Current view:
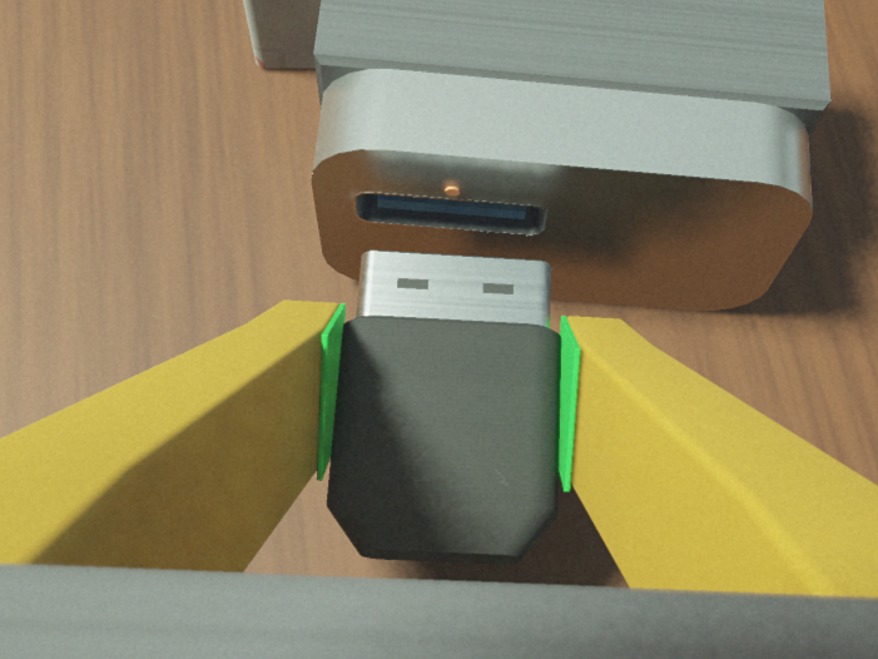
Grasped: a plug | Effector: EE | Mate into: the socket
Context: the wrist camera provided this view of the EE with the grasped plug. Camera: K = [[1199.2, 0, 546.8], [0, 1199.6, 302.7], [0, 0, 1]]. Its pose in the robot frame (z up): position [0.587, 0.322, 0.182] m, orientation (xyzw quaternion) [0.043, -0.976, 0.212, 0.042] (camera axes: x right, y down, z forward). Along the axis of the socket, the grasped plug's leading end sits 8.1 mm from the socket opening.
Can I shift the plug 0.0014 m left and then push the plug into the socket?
Not yet. Swing the plug's tail end 3 degrees to the near side, pivoting on its tip. Then make that move, and slide it straight in.
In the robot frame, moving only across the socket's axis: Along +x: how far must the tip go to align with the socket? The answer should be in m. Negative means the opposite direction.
0.0014
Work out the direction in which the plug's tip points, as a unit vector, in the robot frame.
[0.05, -1.00, 0.04]
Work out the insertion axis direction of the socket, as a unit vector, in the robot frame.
[0.03, -1.00, 0.00]
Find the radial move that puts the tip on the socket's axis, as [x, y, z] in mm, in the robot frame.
[1.4, 0.0, 0.3]
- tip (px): [456, 265]
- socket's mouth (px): [451, 214]
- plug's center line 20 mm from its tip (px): [449, 399]
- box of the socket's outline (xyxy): [354, 191, 548, 235]
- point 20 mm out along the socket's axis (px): [440, 340]
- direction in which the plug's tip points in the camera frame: [0.02, -0.93, 0.37]
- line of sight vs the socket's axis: 62 degrees
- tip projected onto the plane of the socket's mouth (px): [460, 216]
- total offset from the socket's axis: 0.0014 m
